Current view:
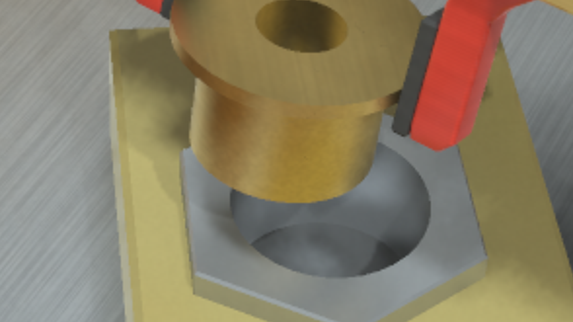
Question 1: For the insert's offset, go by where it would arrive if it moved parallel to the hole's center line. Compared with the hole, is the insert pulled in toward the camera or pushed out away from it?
Pulled in
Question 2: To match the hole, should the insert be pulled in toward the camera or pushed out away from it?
Pushed out
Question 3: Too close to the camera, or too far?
Too close.
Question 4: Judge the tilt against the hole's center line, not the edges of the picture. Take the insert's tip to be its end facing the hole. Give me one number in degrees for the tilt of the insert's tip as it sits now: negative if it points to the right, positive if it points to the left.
+4°
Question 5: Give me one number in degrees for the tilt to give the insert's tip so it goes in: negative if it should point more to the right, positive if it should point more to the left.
-4°
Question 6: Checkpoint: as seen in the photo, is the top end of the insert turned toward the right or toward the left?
right
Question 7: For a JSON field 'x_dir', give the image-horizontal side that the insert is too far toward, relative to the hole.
left
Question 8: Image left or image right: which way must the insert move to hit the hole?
Image right
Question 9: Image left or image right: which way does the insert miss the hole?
Image left
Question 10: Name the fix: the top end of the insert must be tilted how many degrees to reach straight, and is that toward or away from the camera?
7 degrees toward the camera
